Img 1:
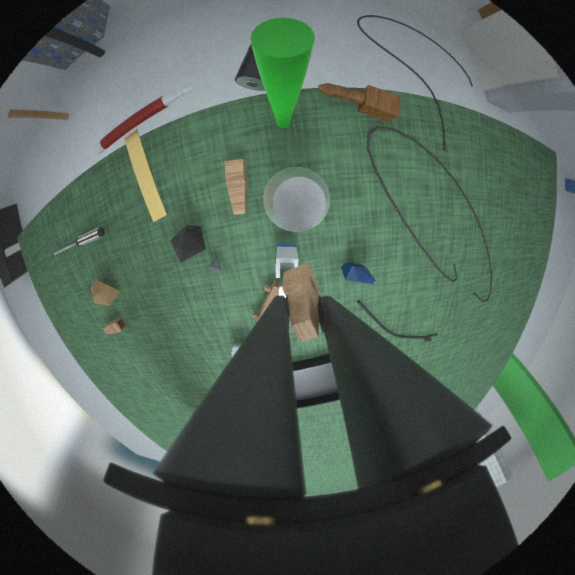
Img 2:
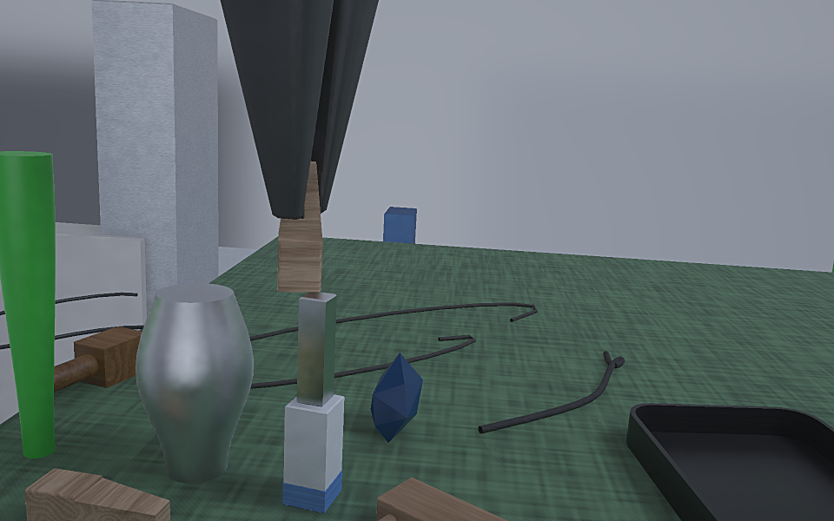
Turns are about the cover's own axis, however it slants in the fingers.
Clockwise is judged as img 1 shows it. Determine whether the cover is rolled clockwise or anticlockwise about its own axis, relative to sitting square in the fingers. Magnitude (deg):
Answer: 26° anticlockwise
